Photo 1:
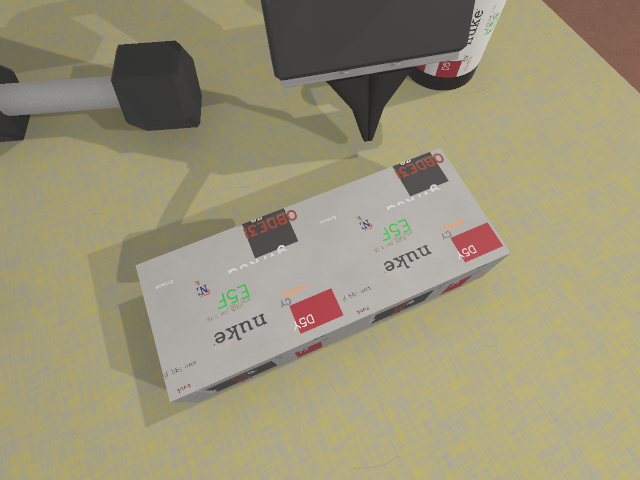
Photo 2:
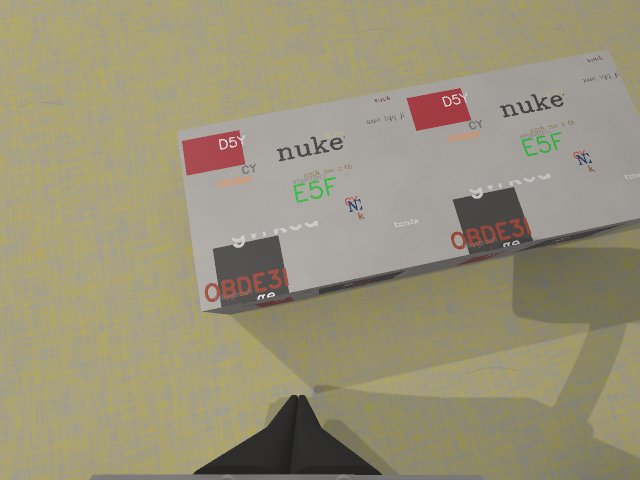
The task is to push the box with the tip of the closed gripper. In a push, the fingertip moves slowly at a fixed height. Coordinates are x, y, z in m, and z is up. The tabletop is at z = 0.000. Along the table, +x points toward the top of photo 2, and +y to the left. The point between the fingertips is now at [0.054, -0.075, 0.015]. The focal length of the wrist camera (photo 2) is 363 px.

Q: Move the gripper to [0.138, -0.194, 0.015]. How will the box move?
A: It slides, and turns counterclockwise by about 5° (seen from above).
